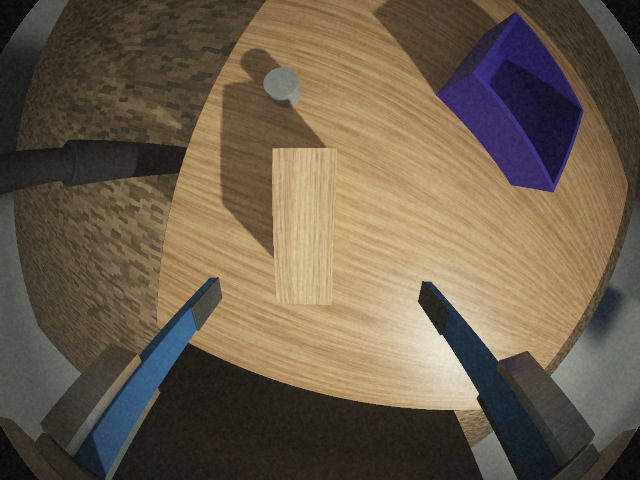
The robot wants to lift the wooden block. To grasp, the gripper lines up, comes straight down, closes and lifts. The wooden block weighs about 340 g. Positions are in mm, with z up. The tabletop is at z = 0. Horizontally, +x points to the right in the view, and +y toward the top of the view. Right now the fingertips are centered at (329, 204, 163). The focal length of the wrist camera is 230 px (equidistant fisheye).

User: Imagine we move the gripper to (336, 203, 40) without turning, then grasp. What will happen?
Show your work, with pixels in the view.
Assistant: Open fingertips: (275, 232) and (379, 233)
Their height above the table: 40 mm
Way in: clear.
The fingers overlap it by 34 mm from their tips.
Width at the pads: 53 mm
Once gripped, the pads press on it head-on.
Weight: about 340 g
Center of mass: (306, 223), 9 mm horizontally from the middle of where it's gripped
The pads can hold that.
Answer: It's held firmly, and lifts cleanly.

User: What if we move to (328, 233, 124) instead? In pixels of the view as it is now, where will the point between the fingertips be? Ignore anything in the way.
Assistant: (319, 220)

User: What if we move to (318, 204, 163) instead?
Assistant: (298, 291)

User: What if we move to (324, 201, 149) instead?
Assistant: (310, 285)

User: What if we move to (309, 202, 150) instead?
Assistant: (284, 283)
